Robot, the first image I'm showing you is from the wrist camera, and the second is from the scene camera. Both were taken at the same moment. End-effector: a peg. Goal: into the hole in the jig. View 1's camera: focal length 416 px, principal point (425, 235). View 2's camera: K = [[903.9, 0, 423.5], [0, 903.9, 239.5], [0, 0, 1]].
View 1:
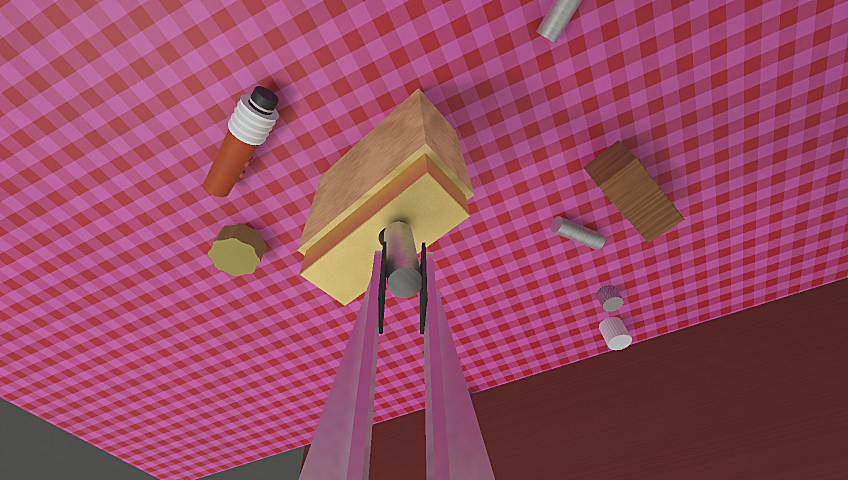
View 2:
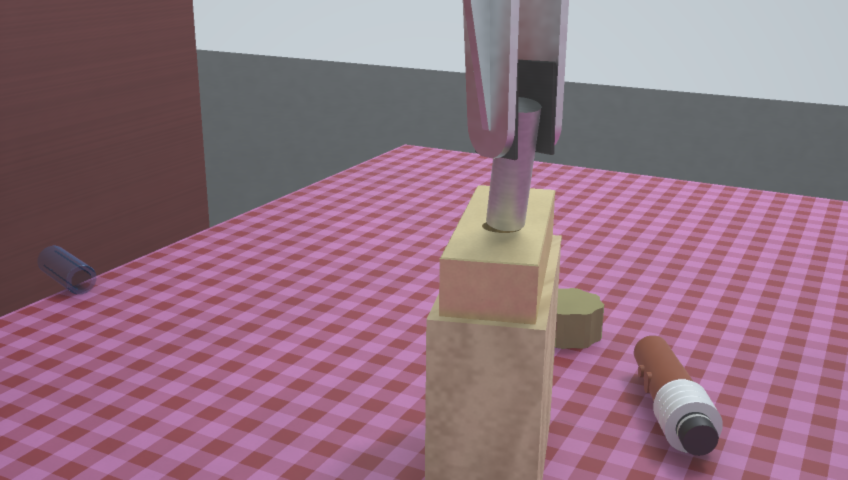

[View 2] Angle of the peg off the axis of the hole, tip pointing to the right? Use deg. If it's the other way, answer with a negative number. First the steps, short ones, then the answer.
Tip at (505, 221)
30 mm back along its center line: (516, 131)
If it were straight, that would be at (509, 125)
The difference has a component of 7.6 px to the right
At about 3.4 px/mm, that's 7.6 / 3.4 = 2.2 mm
Its rear end leans asin(2.2 / 30) = 4° that way, so its tip points to the left
Final answer: -4
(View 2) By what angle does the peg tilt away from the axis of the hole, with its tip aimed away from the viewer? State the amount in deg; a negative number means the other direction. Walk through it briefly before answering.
If it were straight, the peg would be seen about 72° from end-on
It's seen about 62° from end-on
Its rear end leans 72 - 62 = 10° toward the viewer, so its tip points away from the viewer
Final answer: 10
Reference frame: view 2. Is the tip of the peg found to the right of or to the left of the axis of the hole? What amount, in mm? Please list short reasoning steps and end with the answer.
Tip at (505, 221), hole at (502, 226)
Gap along the axis ≈ 3.2 mm
Pushed straight in, it lands at (505, 231)
Its miss has a component of 3.3 px to the right
Scale that way ≈ 3.21 px/mm
Offset = 3.3 / 3.21 = 1.0 mm
Final answer: 1.0 mm right
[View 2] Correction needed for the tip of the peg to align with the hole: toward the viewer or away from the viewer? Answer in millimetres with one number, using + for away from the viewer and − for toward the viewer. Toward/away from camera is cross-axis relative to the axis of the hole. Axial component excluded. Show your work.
View 2: tip at (505, 221), hole at (502, 226)
View 1: tip at (398, 234), hole at (393, 238)
Let g be the gap along the axis, d the offset away from view 2's camera, and s the offset to the right in view 2
s ≈ 1.0 mm
In view 2 it looks 1.6 mm out along the axis: 0.95 g + 0.32 d = 1.6
In view 1 it looks 2.1 mm across the axis (right is positive): -0.64 d - 0.77 s = 2.1
Solving: g = 3.2 mm, d = -4.5 mm
Final answer: 4.5
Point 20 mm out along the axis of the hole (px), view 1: (392, 268)
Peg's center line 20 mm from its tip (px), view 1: (401, 257)
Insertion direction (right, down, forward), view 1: [-0.05, -0.59, 0.81]
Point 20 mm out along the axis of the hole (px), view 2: (504, 164)
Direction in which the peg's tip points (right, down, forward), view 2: [-0.07, 0.86, 0.50]
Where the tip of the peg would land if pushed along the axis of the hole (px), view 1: (398, 230)
